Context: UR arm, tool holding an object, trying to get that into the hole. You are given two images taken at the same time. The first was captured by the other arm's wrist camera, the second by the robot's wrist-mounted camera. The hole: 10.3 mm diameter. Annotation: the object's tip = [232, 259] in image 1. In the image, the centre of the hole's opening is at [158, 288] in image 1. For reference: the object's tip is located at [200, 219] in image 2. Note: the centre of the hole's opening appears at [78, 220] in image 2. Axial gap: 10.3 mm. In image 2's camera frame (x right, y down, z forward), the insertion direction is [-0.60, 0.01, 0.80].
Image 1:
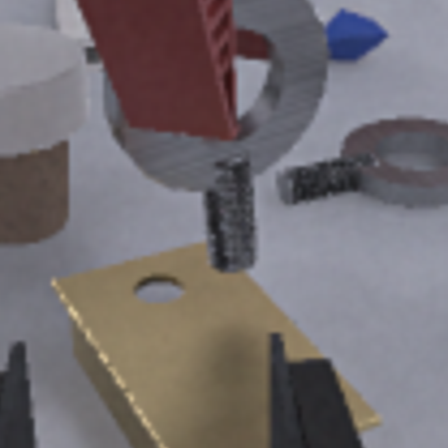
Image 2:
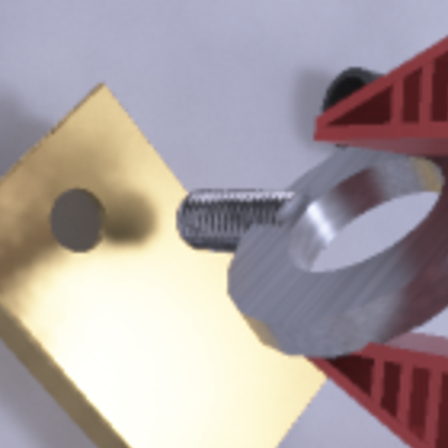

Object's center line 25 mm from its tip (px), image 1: [224, 153]
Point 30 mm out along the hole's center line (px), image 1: [151, 159]
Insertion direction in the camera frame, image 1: [-0.01, 0.81, 0.58]
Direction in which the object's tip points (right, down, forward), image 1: [0.04, 0.74, 0.67]
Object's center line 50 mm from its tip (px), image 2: [432, 233]
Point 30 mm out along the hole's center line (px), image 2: [188, 201]
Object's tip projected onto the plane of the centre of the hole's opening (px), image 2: [163, 225]
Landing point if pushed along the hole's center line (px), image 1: [233, 301]

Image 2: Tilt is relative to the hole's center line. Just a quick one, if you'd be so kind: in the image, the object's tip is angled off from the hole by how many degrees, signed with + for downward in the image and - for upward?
-6°

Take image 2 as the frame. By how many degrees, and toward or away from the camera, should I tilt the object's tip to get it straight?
2 degrees, toward the camera.

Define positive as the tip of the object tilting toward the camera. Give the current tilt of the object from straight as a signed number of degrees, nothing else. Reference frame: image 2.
-2

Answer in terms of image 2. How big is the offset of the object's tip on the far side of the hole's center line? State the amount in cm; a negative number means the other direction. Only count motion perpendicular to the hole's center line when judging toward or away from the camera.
1.57

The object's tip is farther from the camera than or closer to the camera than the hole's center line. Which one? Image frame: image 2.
Farther
